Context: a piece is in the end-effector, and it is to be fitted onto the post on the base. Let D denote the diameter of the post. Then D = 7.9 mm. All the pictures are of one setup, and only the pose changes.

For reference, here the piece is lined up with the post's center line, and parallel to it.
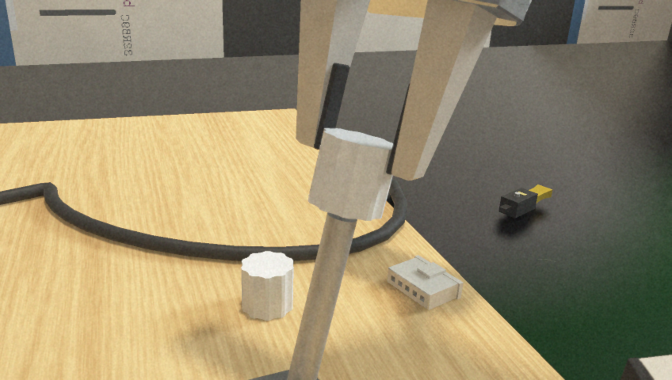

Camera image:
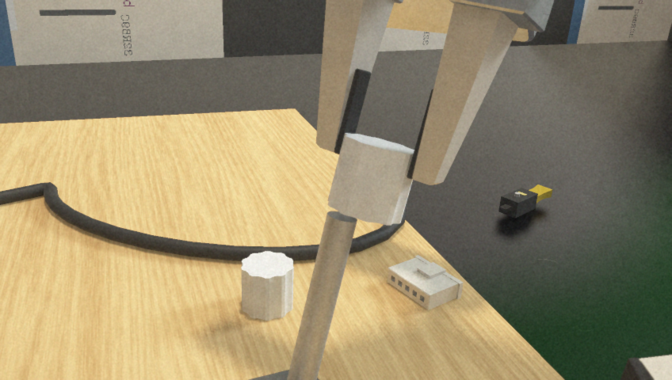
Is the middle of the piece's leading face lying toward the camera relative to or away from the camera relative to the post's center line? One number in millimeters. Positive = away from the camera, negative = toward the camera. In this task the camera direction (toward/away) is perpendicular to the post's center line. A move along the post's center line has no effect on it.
1

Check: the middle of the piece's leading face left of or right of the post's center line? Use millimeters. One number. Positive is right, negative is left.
5

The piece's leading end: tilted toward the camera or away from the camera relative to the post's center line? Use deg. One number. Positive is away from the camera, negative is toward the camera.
-2

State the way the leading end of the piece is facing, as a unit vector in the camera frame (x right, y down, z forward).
[-0.24, 0.95, 0.21]

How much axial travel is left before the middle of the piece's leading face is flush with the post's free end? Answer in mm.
2 mm

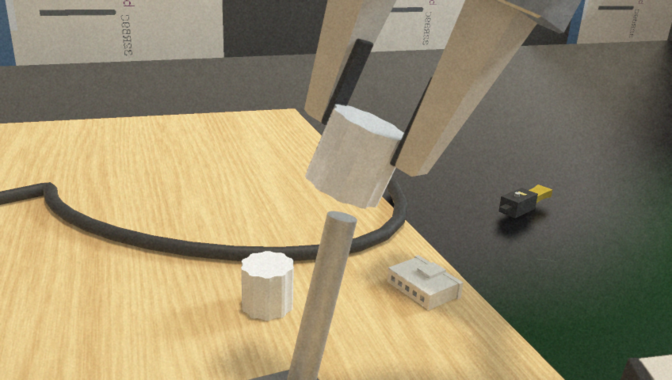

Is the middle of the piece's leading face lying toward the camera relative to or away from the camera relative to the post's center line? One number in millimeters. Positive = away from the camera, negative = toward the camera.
-4

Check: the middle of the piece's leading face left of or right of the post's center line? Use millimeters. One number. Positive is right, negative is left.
-2

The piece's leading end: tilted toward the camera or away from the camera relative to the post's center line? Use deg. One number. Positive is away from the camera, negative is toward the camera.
5

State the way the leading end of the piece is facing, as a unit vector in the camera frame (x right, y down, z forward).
[-0.39, 0.86, 0.32]

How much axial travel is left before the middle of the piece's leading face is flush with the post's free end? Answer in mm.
8 mm

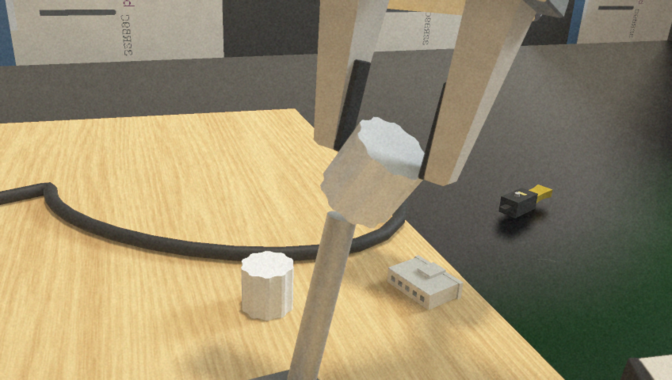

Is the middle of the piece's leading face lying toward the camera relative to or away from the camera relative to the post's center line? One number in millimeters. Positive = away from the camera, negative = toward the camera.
-3

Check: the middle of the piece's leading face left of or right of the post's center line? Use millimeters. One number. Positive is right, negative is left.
2

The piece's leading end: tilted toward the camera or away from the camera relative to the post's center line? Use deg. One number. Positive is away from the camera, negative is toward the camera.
25

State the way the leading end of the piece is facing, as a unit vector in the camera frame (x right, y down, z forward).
[-0.48, 0.63, 0.60]

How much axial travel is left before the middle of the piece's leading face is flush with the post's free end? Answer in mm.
7 mm

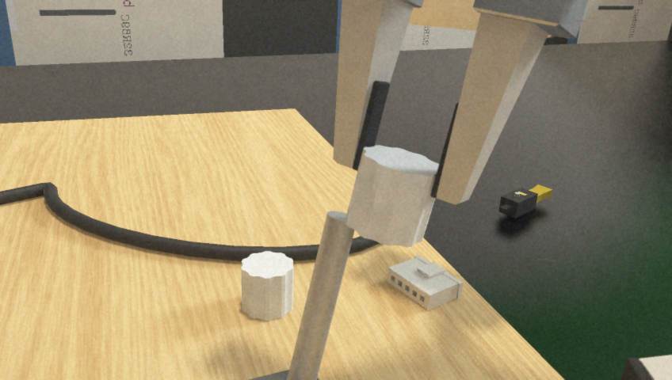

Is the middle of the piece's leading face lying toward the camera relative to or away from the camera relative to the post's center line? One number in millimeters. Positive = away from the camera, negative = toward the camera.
-5

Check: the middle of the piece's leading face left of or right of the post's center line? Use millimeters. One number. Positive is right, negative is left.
11

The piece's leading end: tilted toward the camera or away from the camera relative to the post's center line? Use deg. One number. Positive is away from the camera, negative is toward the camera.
6

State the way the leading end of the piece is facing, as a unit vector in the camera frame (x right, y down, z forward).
[-0.22, 0.91, 0.34]

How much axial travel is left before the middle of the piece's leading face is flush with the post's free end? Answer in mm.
1 mm

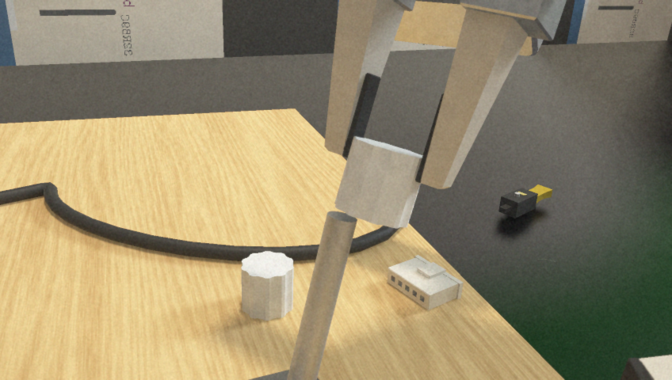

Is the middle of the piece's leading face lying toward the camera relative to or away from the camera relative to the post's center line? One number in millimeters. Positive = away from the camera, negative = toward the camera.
1

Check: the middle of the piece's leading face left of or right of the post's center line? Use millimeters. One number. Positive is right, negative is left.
7

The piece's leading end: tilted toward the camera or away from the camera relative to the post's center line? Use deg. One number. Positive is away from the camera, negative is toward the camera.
-5

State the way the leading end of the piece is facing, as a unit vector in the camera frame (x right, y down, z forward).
[-0.27, 0.95, 0.16]

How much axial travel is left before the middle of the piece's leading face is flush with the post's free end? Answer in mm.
2 mm

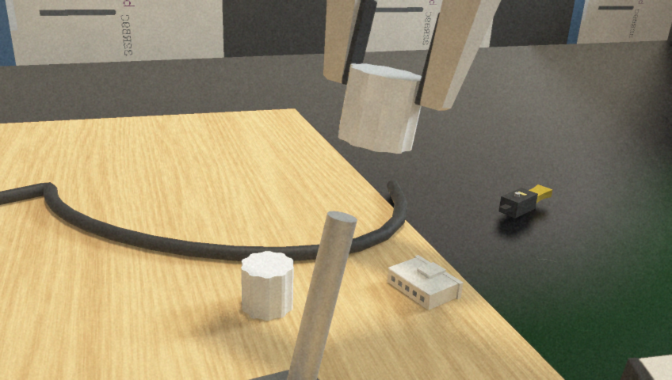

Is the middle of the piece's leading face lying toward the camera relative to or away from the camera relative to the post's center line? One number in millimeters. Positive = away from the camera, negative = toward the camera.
7

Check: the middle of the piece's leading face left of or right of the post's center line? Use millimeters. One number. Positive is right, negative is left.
3

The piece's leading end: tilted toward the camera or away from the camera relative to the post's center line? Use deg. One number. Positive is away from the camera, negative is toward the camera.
6

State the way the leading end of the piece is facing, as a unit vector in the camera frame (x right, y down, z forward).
[-0.17, 0.93, 0.33]

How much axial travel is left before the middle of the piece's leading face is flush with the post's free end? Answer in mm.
20 mm

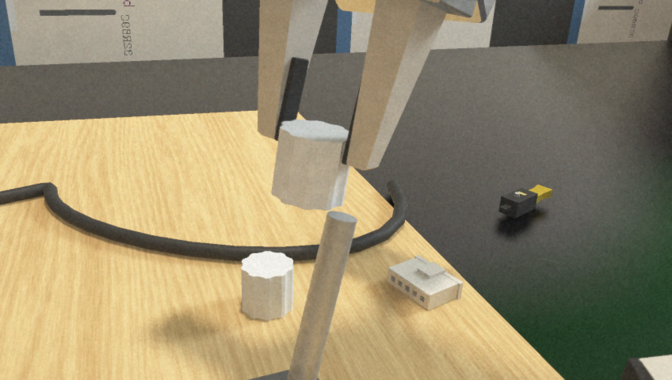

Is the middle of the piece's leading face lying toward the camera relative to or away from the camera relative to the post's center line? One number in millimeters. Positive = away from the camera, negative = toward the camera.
7

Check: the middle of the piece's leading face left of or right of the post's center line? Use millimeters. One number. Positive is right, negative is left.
-10

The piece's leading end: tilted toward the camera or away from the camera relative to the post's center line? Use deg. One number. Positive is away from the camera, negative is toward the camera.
7

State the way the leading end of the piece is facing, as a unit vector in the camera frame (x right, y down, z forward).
[-0.16, 0.92, 0.35]

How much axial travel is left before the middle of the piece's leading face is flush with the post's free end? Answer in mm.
1 mm
